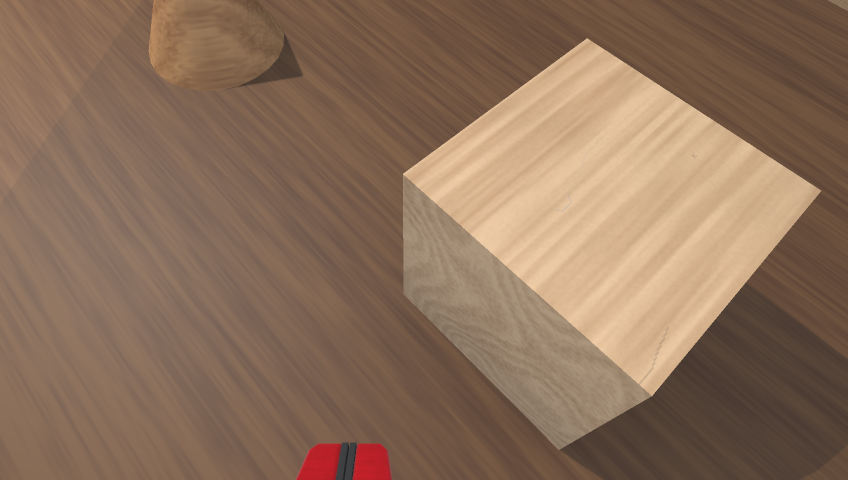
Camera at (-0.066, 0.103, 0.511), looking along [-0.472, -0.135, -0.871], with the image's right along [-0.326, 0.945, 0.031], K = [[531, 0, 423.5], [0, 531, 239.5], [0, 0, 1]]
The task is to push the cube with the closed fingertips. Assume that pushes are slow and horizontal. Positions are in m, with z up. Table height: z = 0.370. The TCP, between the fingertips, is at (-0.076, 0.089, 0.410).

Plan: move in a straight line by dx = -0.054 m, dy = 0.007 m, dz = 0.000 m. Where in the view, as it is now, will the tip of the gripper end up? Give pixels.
(474, 218)

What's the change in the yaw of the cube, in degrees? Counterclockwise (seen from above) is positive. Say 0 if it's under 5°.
-17
